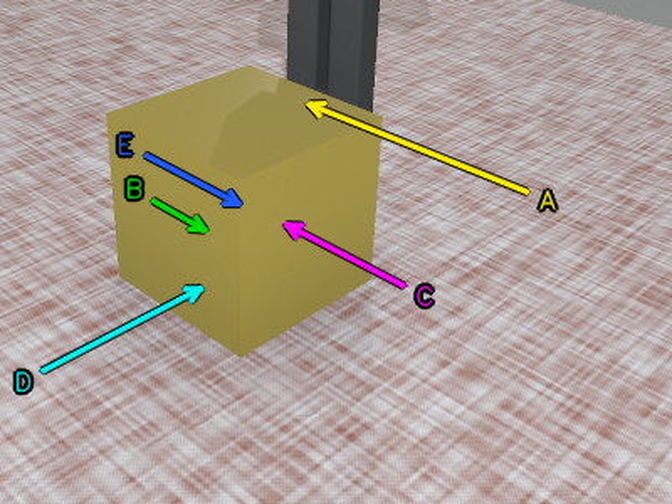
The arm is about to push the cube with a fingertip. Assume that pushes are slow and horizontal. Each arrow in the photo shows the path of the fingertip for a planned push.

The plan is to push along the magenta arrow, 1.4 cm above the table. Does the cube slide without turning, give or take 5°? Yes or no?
No
